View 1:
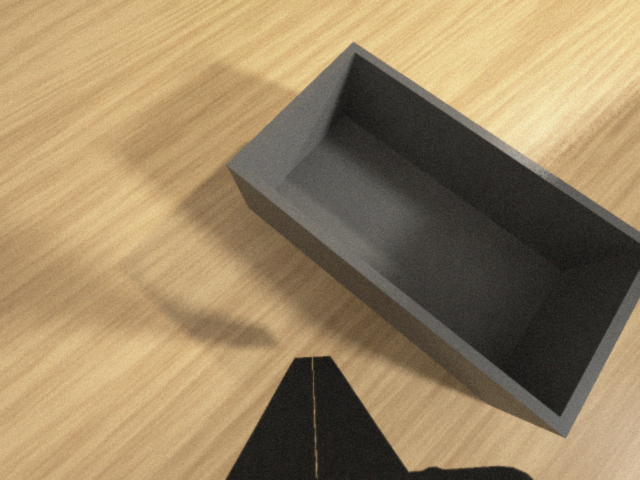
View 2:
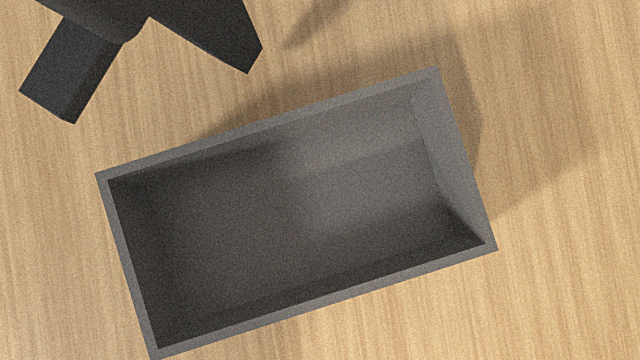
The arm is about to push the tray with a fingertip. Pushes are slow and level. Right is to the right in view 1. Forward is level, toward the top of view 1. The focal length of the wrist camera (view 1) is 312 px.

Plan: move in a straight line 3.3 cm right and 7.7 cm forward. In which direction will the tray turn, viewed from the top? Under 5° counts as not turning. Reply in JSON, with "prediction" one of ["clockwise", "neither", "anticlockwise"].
{"prediction": "clockwise"}
